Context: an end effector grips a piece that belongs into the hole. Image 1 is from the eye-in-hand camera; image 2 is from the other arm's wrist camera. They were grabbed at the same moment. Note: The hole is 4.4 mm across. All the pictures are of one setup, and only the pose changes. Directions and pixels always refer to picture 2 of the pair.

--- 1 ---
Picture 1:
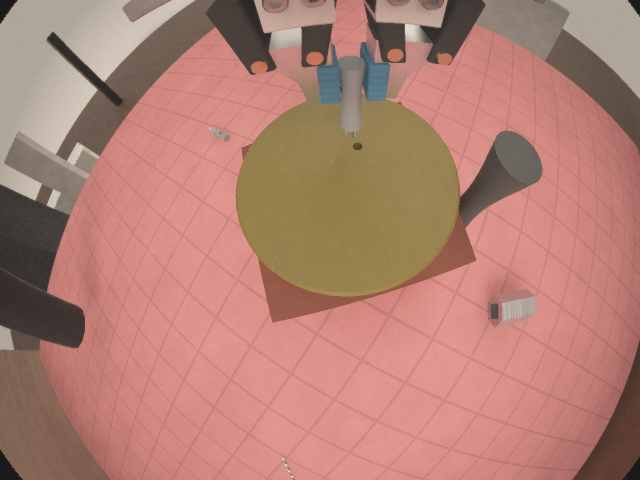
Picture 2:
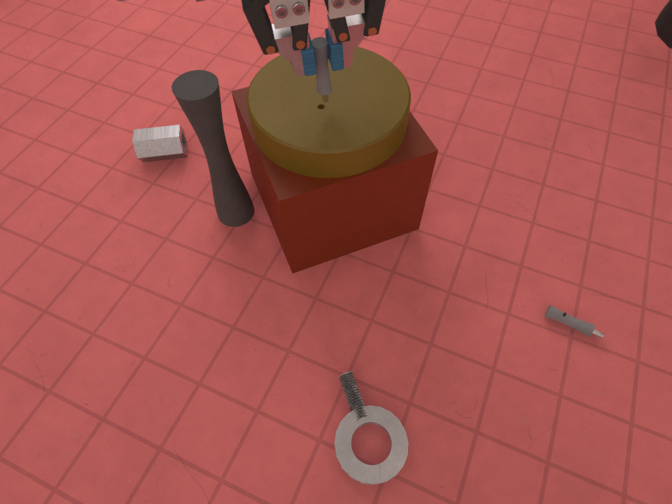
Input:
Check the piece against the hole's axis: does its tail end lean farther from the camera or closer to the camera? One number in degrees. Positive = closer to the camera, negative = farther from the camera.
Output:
1
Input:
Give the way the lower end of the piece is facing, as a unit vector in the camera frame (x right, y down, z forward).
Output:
[0.06, 0.51, 0.86]

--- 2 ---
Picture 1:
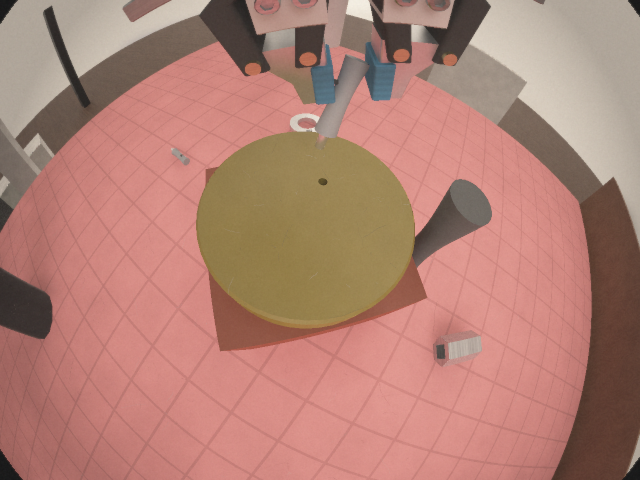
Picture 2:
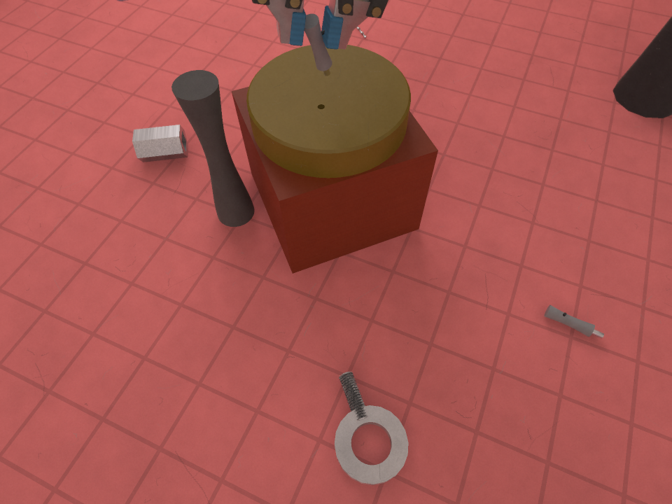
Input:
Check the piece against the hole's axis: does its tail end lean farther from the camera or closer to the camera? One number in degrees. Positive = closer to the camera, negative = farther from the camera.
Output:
13
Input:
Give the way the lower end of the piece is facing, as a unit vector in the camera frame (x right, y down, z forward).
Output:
[0.20, 0.31, 0.93]

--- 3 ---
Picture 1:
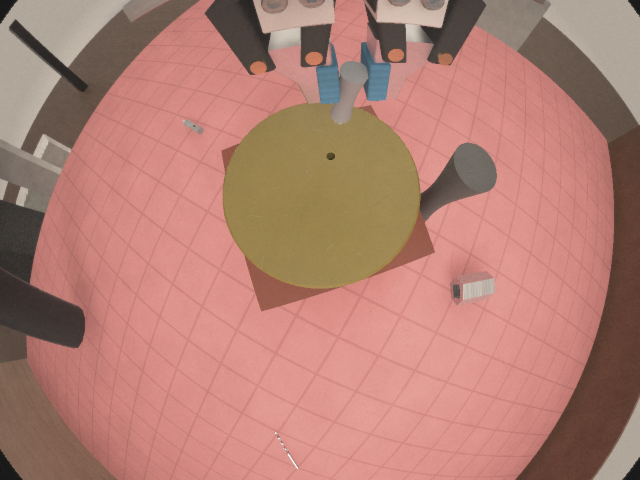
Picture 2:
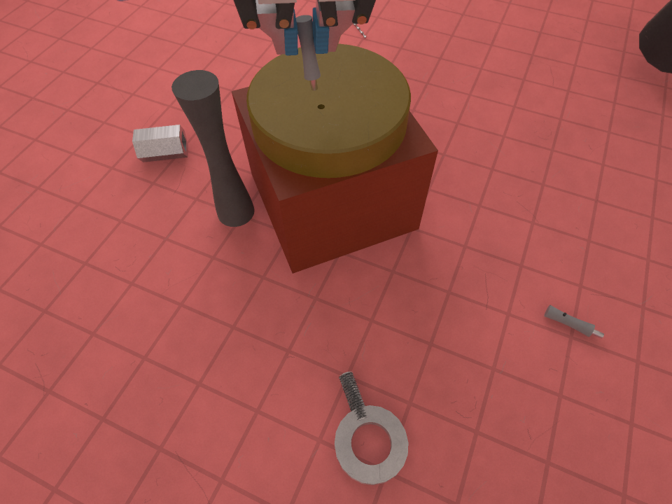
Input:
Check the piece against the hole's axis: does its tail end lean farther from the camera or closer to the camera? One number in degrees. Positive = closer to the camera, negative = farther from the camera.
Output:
-11
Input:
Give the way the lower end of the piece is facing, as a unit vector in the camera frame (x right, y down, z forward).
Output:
[0.11, 0.67, 0.74]

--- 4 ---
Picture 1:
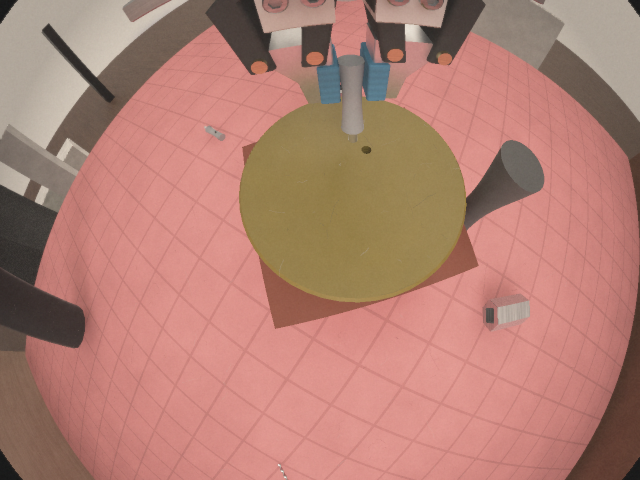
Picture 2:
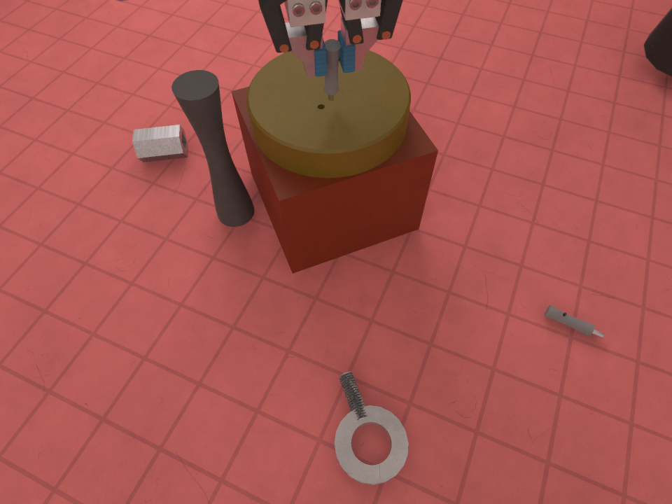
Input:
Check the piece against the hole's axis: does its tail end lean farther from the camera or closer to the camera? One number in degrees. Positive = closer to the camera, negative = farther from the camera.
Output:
7
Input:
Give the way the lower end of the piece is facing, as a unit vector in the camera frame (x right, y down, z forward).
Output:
[-0.03, 0.43, 0.90]

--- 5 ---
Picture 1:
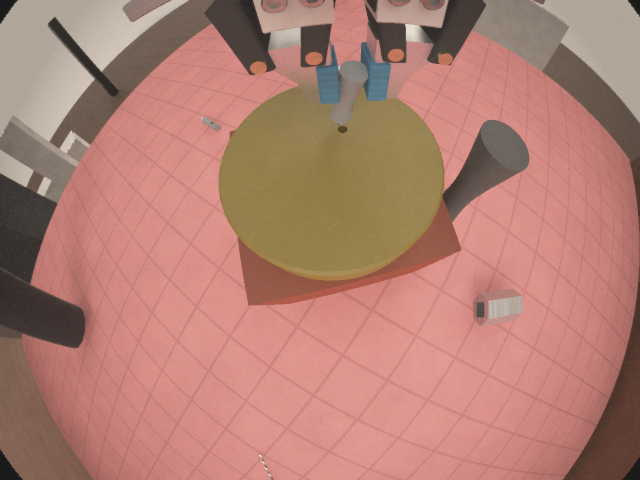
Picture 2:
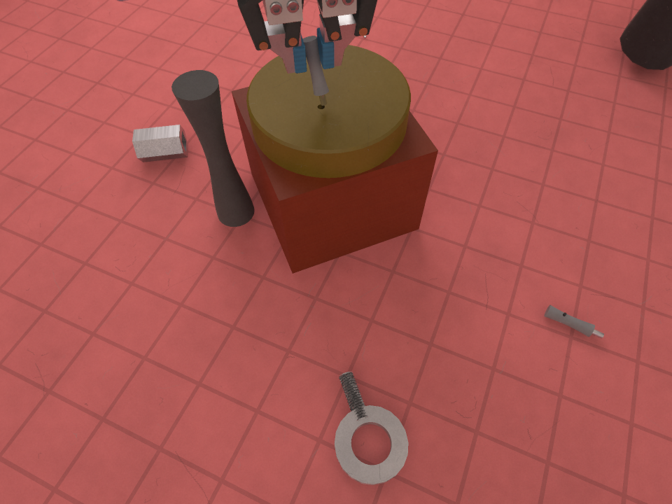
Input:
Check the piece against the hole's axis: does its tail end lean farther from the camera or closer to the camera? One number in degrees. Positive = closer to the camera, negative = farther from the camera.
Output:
-16
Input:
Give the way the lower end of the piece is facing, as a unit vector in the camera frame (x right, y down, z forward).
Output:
[0.20, 0.72, 0.67]
